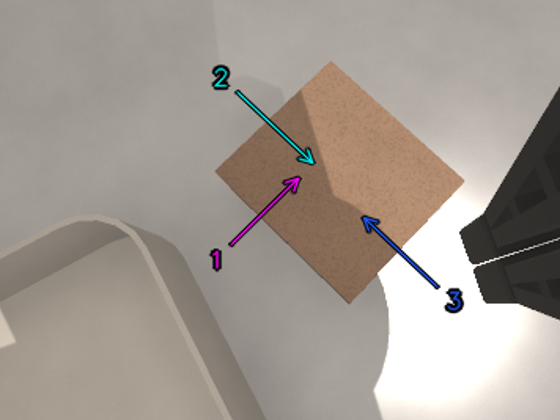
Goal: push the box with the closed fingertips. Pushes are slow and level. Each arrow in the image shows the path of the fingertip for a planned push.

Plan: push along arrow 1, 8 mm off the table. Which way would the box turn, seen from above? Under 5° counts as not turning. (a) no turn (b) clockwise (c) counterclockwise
b
